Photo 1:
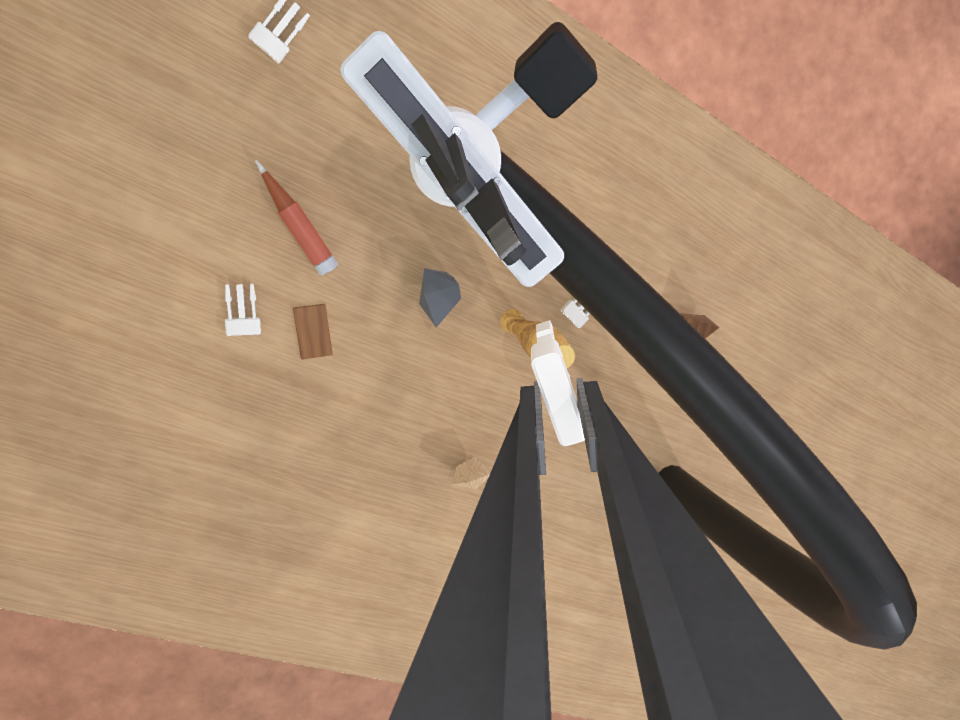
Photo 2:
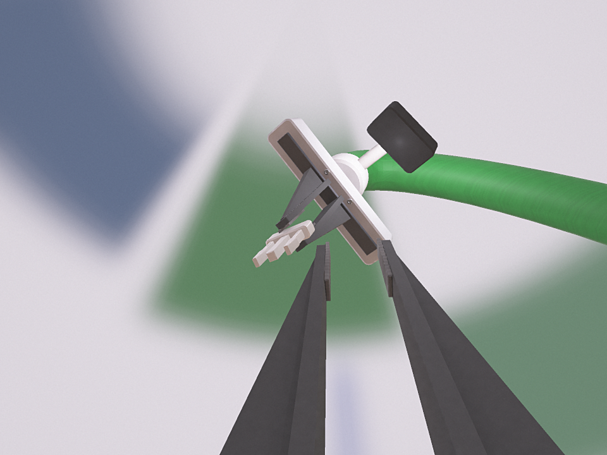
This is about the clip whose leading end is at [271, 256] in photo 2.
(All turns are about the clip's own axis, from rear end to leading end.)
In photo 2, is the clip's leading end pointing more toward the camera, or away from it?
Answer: Toward
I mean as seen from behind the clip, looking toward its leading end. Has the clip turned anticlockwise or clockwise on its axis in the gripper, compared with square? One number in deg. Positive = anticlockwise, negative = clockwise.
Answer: 14
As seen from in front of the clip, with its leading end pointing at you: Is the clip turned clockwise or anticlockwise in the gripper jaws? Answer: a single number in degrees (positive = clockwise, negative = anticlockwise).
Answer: 14
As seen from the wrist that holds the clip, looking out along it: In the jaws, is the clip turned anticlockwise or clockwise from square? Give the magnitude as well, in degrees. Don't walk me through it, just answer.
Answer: Anticlockwise, 14°
